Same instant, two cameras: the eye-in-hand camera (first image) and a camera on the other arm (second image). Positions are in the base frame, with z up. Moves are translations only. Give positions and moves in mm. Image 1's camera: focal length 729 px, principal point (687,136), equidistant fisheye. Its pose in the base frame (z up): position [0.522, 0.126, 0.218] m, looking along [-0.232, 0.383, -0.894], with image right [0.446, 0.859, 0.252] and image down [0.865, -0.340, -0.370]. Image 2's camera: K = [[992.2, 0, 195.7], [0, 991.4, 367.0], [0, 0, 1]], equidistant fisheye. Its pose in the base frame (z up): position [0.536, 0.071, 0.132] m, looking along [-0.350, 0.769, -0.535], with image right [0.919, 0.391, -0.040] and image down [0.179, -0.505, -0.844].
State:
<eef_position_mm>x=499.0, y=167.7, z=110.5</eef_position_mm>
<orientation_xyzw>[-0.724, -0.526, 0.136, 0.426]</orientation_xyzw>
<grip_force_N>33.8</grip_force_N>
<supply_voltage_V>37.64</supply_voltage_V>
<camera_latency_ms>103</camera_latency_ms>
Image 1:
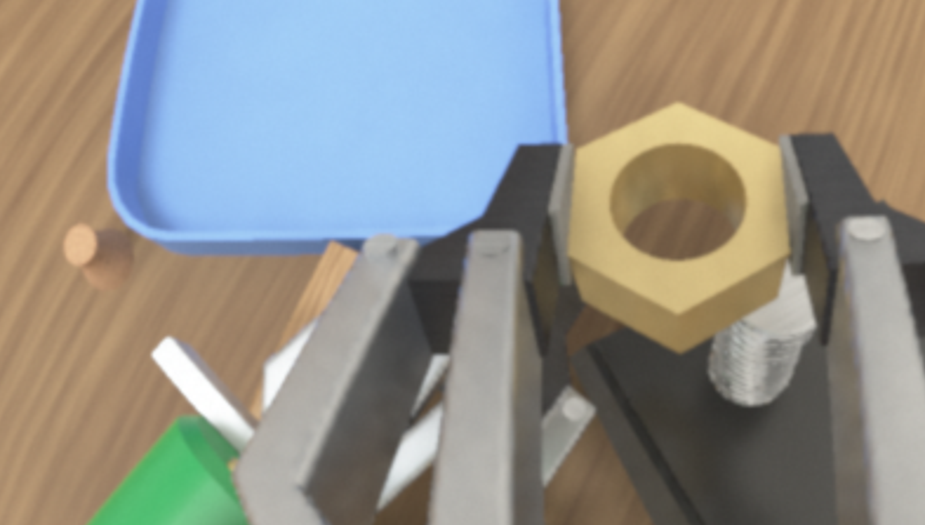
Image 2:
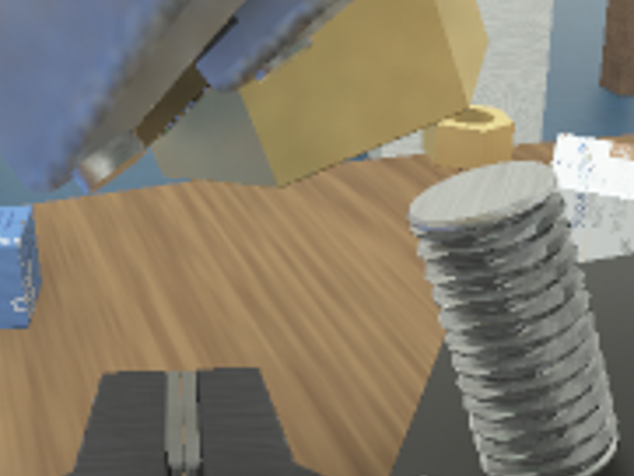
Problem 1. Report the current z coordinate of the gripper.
110.5
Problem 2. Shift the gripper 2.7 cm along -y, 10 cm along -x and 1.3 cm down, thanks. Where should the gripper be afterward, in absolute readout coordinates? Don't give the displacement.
x=399.0, y=140.7, z=97.5
